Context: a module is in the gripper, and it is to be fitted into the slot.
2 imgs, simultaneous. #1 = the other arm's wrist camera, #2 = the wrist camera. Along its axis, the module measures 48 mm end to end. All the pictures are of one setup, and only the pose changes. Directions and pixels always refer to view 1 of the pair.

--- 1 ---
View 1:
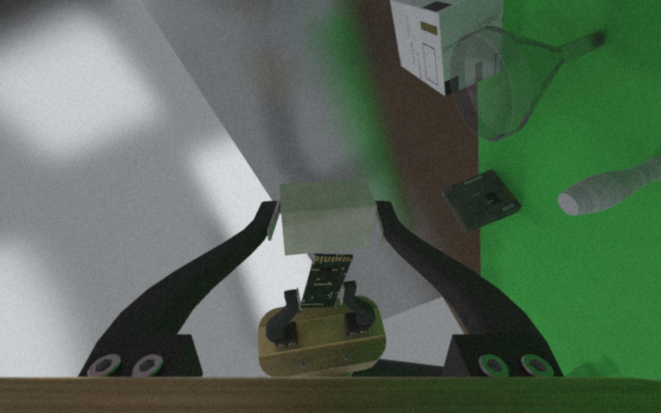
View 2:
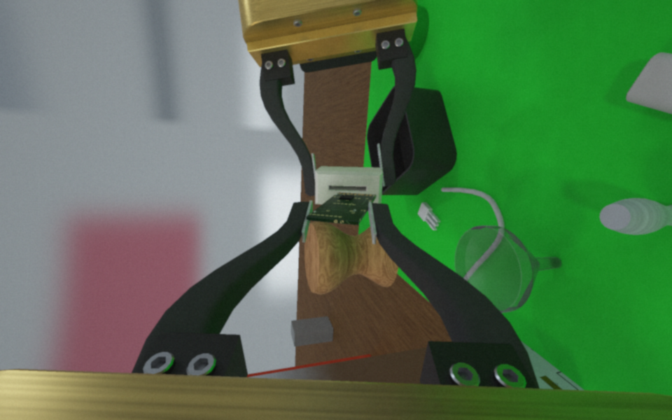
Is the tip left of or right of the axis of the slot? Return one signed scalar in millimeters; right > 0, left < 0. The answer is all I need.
5.3
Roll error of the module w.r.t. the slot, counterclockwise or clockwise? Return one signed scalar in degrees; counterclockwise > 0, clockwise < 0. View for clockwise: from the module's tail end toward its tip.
0
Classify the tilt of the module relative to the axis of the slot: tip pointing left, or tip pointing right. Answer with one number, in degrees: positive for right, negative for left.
10
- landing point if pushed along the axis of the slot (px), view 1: (335, 236)
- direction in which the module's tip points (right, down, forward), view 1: [0.21, -0.76, -0.62]
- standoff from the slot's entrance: 13.2 mm

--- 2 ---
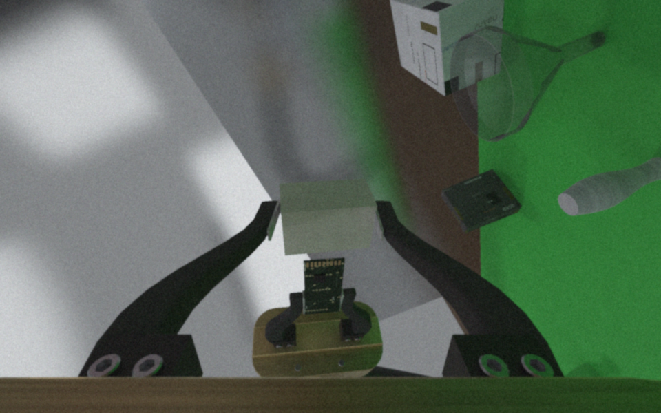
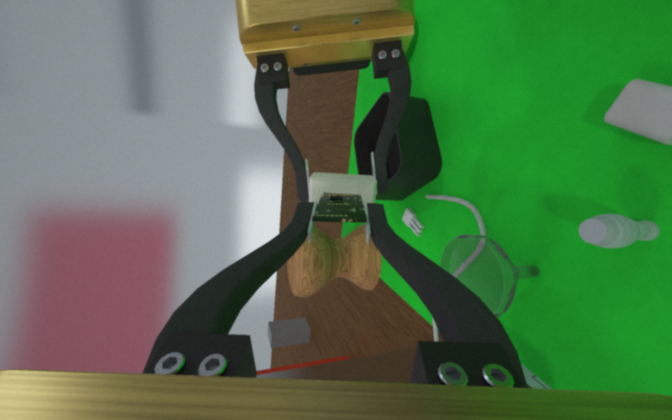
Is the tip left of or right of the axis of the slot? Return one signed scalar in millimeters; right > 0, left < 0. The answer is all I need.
0.3
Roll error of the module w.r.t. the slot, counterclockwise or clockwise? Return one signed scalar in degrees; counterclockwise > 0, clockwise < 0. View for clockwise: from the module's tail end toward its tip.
2
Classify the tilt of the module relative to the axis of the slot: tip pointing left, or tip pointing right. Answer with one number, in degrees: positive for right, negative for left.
0
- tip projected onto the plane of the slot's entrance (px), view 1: (324, 243)
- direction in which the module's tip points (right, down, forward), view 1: [0.04, -0.77, -0.64]
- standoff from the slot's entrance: 11.9 mm

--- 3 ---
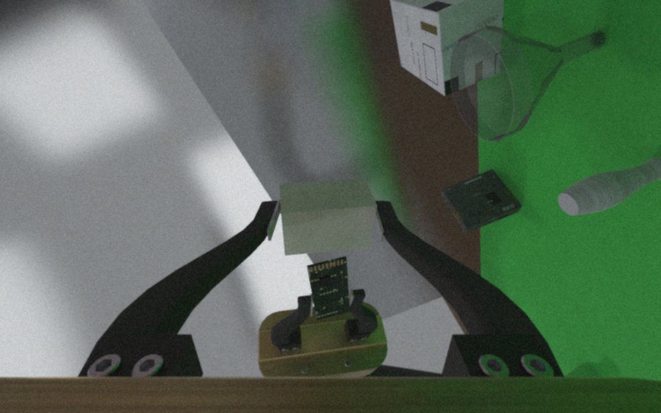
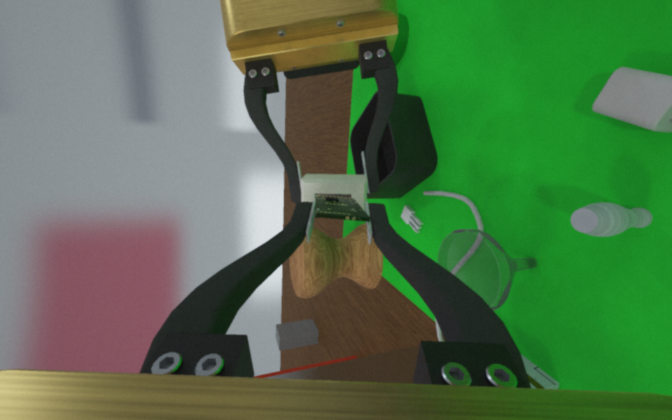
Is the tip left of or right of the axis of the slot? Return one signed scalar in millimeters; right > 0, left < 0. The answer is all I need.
1.6
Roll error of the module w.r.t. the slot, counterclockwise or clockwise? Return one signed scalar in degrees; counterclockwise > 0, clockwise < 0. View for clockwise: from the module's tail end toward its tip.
-5
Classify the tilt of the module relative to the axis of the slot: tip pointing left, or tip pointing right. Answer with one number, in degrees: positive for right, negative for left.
-6
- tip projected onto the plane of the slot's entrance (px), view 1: (327, 241)
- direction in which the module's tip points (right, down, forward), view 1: [-0.07, -0.79, -0.61]
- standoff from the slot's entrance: 14.3 mm

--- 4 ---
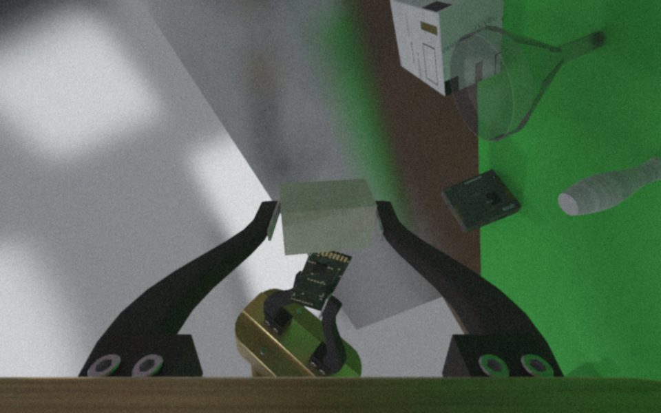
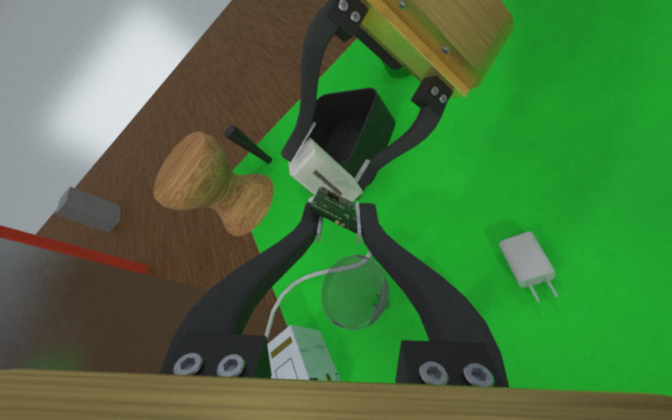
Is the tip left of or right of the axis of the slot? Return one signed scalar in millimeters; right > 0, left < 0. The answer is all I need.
4.4
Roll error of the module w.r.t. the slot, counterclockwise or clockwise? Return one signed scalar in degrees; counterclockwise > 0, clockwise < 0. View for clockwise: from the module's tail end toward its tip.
16
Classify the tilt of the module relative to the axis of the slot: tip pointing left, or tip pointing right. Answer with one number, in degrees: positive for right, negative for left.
17
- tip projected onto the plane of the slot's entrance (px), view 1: (333, 238)
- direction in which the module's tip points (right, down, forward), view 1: [0.32, -0.76, -0.56]
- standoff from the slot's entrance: 9.2 mm

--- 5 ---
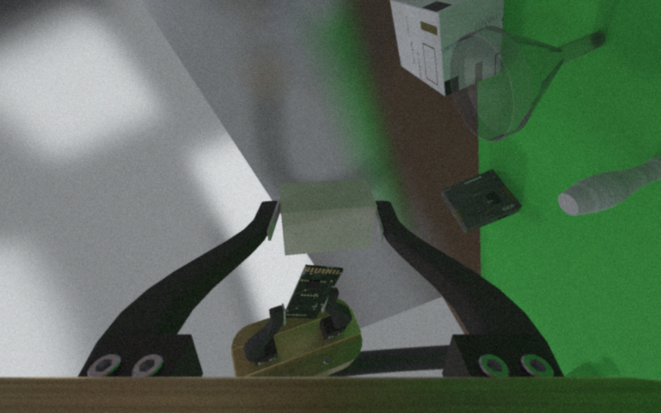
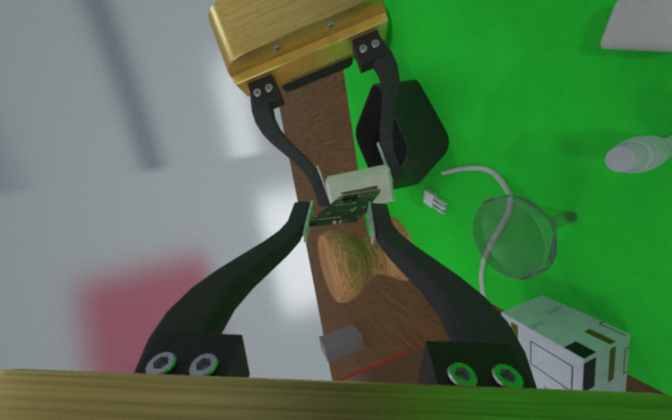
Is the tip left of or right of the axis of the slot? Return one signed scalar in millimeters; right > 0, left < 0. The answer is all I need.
0.8
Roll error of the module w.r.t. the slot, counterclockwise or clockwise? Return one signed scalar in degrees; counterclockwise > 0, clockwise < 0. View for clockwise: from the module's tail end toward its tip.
0
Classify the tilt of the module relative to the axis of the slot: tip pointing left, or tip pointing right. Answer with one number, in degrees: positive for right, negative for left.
17
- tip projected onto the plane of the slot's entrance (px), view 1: (325, 242)
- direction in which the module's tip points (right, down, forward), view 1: [0.33, -0.75, -0.57]
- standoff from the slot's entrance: 18.3 mm

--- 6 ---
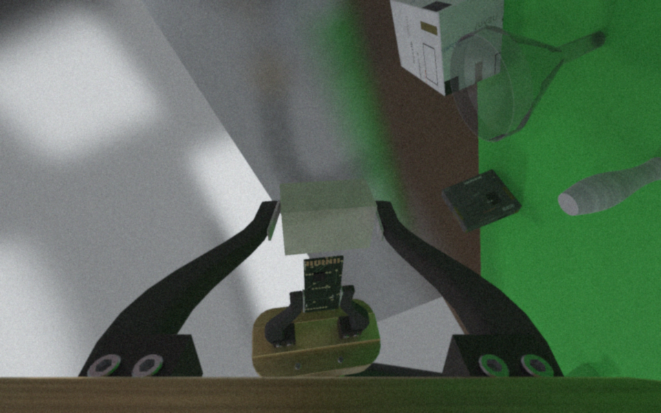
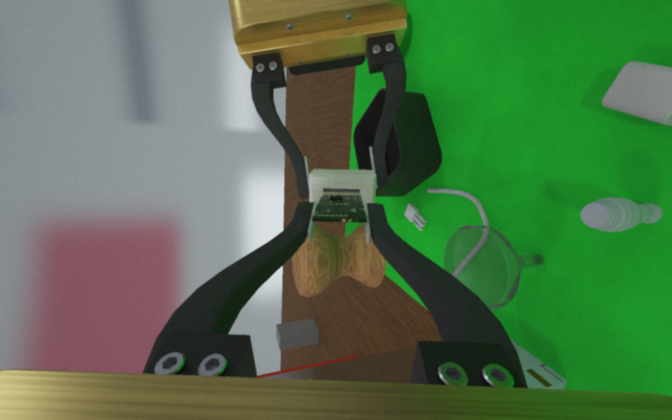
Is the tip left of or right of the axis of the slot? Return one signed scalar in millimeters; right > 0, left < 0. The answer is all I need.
0.0
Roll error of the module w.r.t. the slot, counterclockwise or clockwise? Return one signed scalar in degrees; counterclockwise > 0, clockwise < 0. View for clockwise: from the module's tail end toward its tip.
0
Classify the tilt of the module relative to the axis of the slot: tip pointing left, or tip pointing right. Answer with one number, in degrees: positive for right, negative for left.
0
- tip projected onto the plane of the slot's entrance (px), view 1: (324, 239)
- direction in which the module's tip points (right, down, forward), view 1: [0.04, -0.77, -0.64]
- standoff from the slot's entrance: 13.7 mm
